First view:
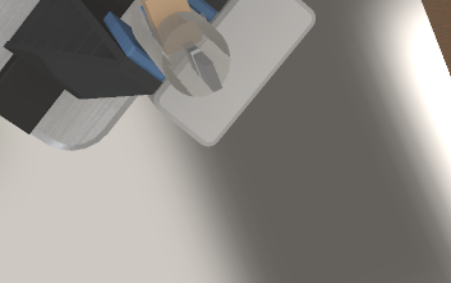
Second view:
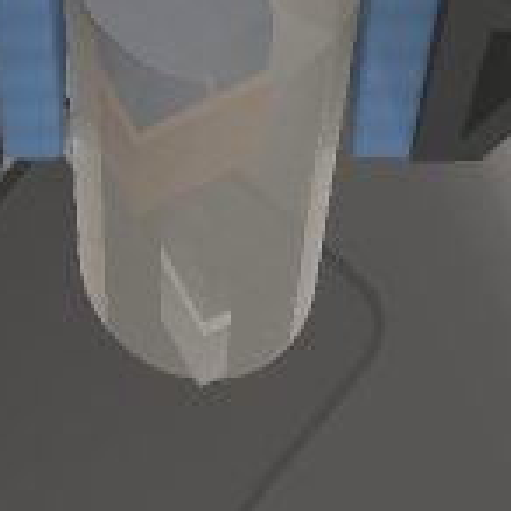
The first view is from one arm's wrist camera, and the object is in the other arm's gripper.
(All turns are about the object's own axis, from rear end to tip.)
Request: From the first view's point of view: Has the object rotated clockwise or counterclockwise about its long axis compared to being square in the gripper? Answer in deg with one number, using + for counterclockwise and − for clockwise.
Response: -29
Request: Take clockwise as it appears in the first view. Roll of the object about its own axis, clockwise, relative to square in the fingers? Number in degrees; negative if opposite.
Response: 29
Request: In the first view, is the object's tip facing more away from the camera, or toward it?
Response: Toward
